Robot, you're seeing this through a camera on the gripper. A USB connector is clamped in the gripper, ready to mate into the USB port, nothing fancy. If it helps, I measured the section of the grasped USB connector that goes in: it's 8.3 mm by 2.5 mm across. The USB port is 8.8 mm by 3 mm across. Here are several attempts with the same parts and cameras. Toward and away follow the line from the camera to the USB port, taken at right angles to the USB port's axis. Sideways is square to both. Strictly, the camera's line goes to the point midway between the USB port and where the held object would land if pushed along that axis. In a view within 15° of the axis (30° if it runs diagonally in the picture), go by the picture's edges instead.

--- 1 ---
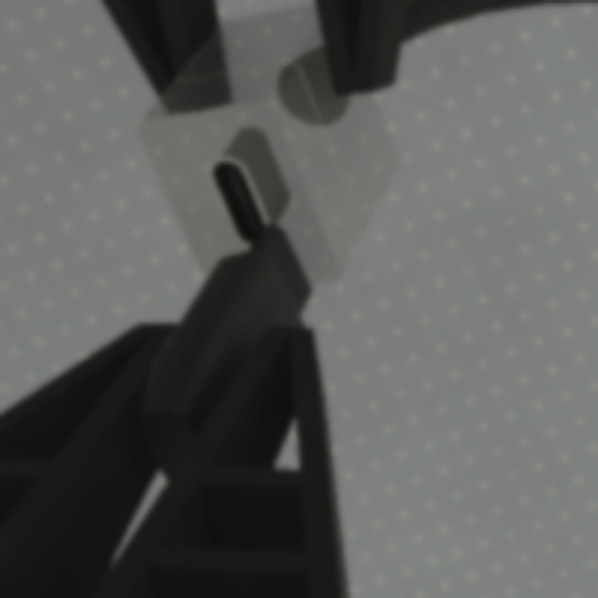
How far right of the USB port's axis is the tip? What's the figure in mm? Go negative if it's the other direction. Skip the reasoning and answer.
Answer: 6.1

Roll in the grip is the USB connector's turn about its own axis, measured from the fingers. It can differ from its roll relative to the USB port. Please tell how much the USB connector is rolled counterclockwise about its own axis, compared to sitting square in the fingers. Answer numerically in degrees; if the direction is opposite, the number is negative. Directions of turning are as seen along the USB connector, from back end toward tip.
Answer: 15

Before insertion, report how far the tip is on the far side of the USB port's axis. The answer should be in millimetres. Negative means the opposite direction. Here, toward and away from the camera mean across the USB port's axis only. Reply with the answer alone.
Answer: 1.7

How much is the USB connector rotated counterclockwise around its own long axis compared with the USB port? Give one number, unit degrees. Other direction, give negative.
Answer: 3

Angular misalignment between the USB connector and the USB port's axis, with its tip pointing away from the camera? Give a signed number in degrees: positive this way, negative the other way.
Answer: 0

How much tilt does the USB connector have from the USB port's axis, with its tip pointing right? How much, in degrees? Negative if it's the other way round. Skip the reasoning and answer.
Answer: 0

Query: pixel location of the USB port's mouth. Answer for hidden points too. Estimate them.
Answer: (240, 203)

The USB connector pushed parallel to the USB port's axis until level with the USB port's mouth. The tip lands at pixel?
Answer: (292, 251)

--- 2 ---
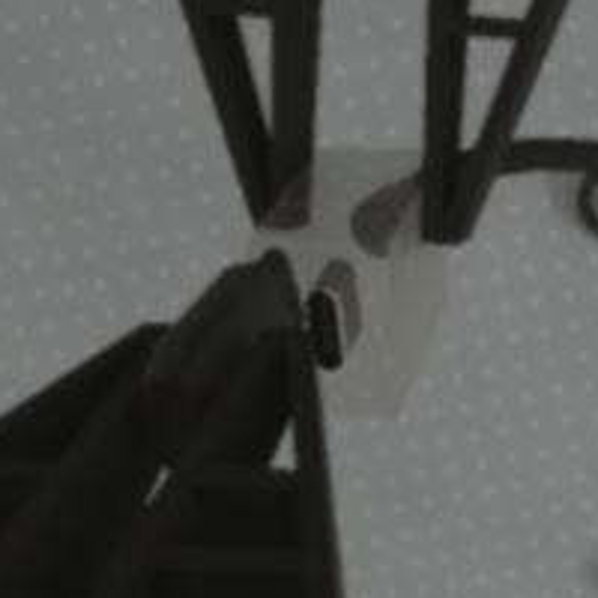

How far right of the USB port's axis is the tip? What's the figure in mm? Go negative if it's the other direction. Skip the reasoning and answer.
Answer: -5.1

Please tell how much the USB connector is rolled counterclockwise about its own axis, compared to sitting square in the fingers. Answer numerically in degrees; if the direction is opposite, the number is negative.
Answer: 10

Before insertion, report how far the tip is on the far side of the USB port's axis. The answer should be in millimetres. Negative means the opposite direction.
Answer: -3.8

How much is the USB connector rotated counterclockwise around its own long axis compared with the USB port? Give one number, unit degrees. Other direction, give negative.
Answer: 10

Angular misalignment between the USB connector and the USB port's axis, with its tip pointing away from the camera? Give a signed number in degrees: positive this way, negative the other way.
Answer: 5

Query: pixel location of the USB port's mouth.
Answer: (324, 331)

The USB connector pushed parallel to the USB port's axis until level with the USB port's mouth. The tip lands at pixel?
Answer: (294, 273)

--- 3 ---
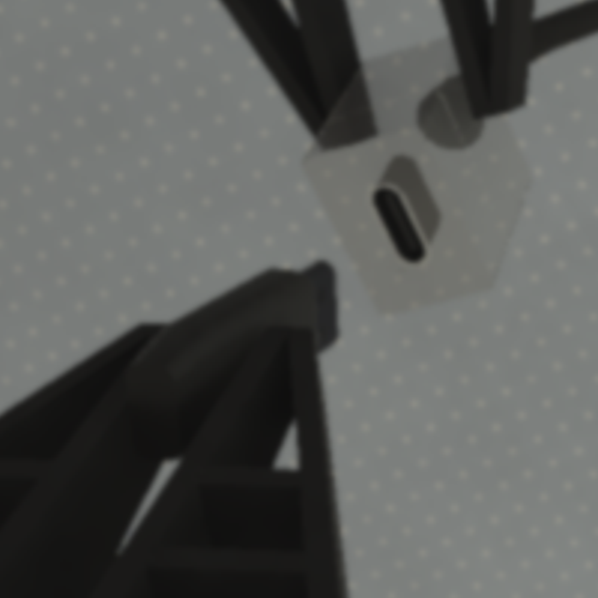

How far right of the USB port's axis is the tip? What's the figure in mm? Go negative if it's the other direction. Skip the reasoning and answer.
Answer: -2.9

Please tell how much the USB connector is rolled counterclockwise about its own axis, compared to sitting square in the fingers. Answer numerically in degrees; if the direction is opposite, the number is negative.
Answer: -1

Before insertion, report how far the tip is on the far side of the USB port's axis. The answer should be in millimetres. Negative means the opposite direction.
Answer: 2.6

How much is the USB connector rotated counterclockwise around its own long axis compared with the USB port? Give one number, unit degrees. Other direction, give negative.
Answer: -18

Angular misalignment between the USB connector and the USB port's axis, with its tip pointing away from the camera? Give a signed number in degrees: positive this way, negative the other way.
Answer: 8

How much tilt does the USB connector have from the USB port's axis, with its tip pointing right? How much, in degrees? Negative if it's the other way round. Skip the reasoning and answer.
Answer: 15

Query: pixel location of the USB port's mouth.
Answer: (399, 225)

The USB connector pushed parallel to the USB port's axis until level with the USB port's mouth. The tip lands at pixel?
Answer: (362, 231)

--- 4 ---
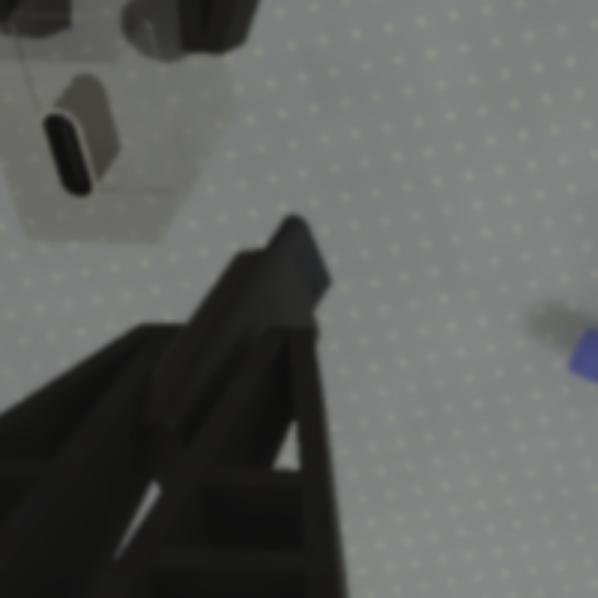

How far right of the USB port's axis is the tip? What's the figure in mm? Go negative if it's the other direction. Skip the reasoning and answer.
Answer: 21.7

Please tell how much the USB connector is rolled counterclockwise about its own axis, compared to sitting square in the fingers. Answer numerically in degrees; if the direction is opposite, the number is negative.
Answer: 11

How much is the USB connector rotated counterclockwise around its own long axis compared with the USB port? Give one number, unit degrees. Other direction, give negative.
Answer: 11

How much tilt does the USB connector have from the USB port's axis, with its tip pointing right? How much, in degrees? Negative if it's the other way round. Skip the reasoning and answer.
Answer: 5

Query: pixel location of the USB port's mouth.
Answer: (68, 155)

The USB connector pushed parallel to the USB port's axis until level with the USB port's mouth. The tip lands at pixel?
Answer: (312, 242)

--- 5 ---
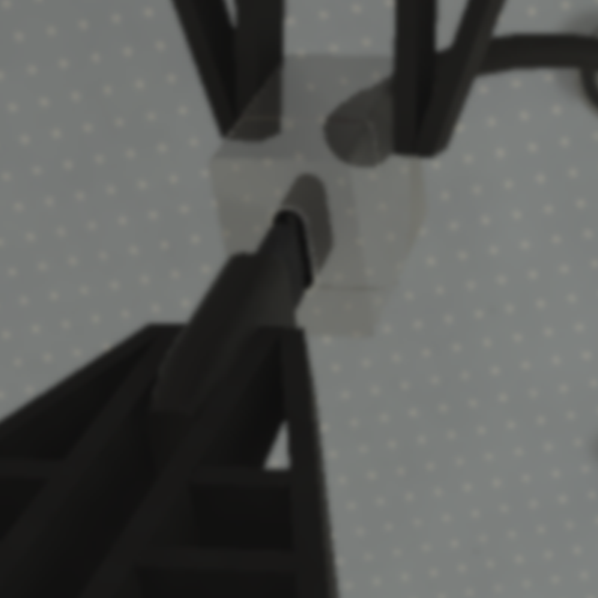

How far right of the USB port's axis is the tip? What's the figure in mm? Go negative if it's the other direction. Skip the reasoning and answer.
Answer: 0.0

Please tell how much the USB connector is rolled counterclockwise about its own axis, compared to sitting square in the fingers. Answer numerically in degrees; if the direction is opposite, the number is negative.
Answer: 0

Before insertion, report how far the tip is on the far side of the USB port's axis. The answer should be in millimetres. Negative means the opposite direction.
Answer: 0.0

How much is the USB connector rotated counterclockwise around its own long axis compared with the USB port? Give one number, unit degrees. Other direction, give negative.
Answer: 0

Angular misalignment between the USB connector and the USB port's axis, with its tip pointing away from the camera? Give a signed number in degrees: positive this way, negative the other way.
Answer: 0

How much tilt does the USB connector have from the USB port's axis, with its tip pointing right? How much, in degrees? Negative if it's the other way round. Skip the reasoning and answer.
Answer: 0

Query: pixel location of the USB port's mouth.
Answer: (293, 250)

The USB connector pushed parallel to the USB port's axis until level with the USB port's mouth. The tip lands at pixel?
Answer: (293, 250)

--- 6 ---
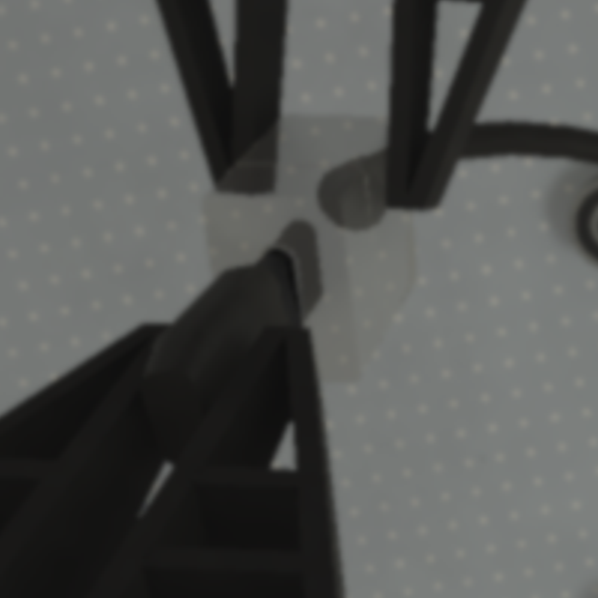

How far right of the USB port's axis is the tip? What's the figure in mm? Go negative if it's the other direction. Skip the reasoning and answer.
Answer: 0.1

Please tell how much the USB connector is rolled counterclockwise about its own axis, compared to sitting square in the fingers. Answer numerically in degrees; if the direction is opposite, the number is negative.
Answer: 11

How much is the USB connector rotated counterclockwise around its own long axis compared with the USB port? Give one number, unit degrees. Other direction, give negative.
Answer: 10

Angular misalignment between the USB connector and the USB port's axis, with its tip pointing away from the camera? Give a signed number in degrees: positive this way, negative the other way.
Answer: 6

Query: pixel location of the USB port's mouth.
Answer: (282, 291)

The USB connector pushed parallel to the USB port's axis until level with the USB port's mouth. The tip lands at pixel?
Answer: (283, 291)

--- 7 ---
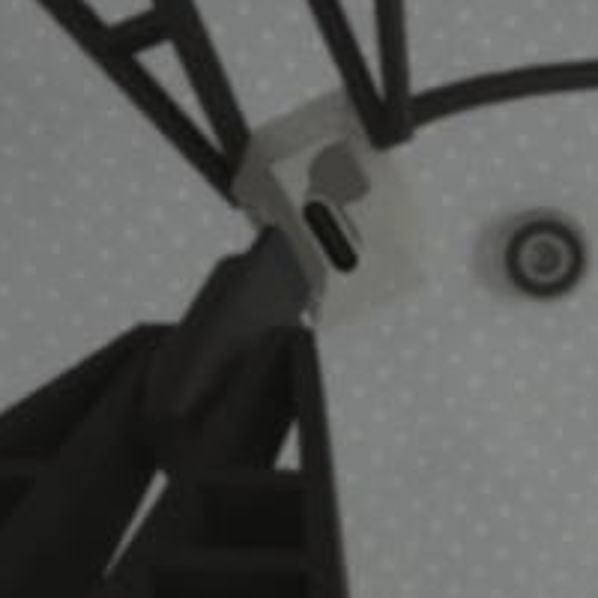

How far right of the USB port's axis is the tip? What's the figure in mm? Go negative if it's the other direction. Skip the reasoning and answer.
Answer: -3.6

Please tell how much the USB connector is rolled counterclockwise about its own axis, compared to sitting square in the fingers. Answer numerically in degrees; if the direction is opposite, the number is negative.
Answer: 16

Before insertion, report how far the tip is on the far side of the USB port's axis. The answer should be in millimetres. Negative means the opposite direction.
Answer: -4.5

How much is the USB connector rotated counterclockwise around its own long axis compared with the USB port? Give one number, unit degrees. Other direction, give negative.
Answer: -8

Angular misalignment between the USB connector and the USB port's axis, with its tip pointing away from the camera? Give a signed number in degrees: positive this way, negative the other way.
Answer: -15

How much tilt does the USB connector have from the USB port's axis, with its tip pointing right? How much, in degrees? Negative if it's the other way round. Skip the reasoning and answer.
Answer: 10

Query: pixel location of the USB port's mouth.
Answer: (330, 236)

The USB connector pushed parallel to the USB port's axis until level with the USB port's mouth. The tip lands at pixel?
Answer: (303, 189)

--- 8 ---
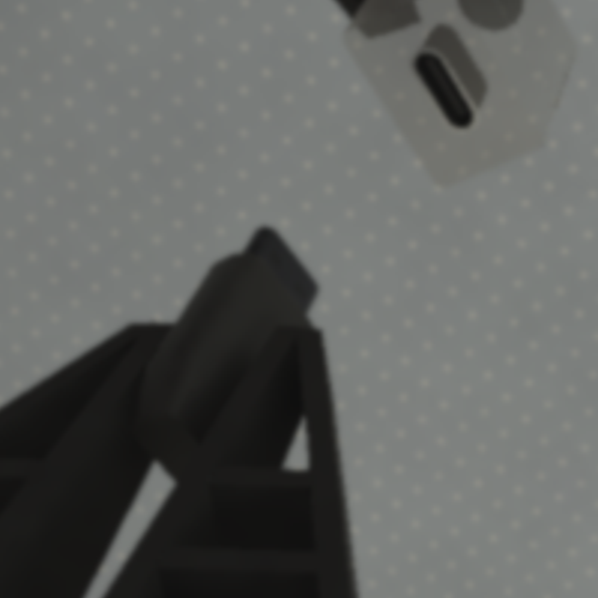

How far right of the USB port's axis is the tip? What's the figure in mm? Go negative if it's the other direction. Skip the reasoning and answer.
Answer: -5.3

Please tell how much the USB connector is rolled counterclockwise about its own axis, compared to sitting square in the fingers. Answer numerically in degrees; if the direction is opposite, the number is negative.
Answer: 28

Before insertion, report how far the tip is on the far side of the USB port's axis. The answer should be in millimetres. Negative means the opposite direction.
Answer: 12.1

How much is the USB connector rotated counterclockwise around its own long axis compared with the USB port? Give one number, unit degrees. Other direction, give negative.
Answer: 2

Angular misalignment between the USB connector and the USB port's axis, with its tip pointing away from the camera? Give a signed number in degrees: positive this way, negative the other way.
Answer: 0

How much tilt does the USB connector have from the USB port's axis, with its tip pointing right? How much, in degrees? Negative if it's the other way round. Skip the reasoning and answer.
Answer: 0

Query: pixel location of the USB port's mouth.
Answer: (444, 90)

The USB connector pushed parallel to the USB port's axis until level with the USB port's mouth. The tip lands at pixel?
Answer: (347, 156)
